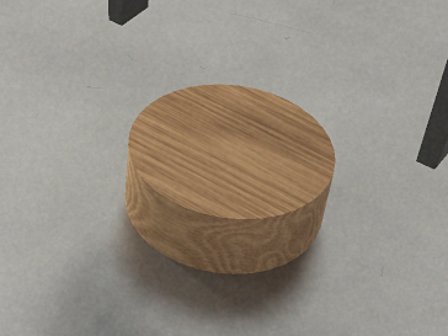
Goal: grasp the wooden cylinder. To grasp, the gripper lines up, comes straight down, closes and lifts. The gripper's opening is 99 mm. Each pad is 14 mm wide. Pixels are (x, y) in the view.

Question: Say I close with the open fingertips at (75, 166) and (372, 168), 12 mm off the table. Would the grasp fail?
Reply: No
